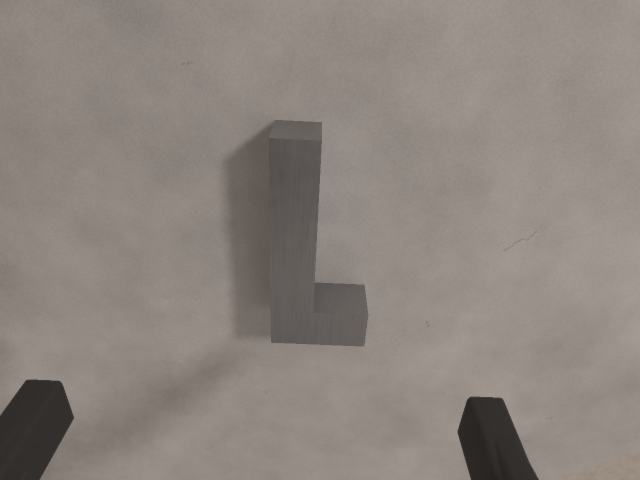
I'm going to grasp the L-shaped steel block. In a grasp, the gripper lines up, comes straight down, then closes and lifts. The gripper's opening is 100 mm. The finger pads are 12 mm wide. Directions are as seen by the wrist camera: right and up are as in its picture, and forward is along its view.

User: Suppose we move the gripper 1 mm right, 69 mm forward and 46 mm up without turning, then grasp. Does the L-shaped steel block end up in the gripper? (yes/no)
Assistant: yes

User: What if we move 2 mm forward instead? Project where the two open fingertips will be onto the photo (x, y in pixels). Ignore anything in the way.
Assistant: (73, 397) and (459, 411)

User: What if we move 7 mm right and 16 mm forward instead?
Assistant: (122, 380) and (467, 394)
